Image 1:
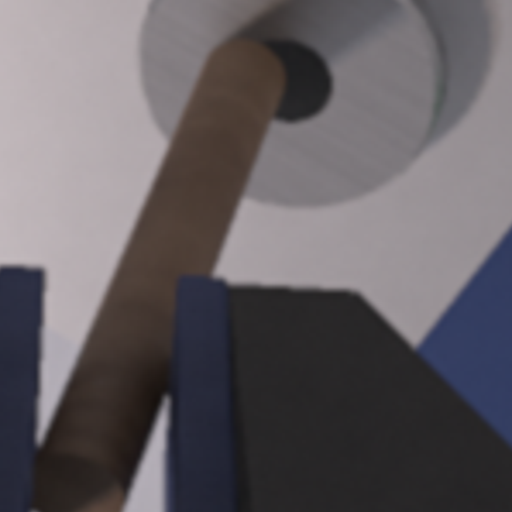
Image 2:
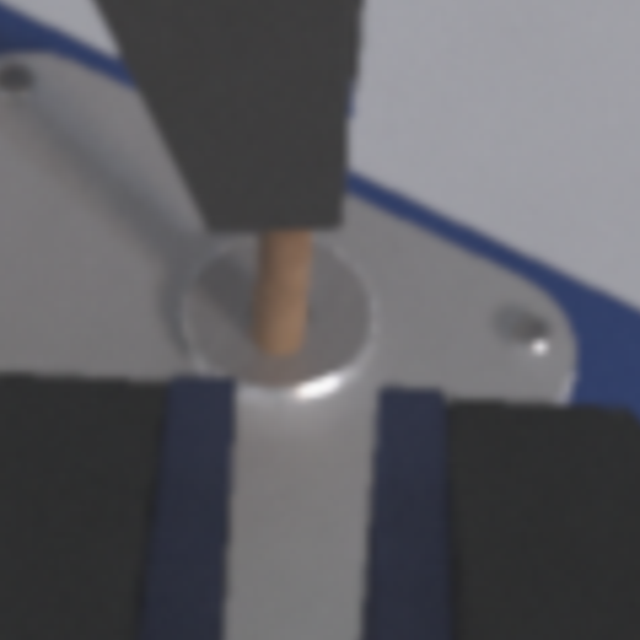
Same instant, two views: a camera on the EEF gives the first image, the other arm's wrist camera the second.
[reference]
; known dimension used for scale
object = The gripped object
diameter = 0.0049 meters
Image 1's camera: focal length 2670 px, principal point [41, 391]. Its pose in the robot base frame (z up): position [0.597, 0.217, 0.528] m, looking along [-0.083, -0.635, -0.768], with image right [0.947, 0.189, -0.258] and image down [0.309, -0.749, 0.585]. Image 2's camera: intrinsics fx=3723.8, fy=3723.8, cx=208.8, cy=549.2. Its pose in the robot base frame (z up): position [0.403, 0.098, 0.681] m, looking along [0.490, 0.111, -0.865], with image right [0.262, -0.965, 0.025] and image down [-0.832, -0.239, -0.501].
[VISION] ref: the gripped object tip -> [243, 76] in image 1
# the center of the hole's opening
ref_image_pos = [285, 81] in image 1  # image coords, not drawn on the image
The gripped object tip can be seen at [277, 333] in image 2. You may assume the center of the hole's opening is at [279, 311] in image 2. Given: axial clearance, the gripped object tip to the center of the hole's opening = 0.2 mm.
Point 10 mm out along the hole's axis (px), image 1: [251, 171]
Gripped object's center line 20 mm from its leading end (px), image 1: [167, 264]
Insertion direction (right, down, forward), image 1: [0.26, -0.59, 0.77]
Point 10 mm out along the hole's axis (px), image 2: [284, 250]
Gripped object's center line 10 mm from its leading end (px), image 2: [282, 272]
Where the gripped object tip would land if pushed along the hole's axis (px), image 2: [277, 334]
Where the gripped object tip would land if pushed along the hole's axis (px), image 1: [244, 75]
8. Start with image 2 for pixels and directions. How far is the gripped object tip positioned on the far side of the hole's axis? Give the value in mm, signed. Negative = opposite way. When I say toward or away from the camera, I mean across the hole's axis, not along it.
-2
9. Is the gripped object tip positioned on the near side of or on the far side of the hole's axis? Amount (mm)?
2 mm to the near side
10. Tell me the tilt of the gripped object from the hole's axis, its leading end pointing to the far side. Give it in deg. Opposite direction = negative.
0
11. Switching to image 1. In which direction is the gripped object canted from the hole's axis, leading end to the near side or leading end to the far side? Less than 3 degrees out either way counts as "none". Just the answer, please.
none
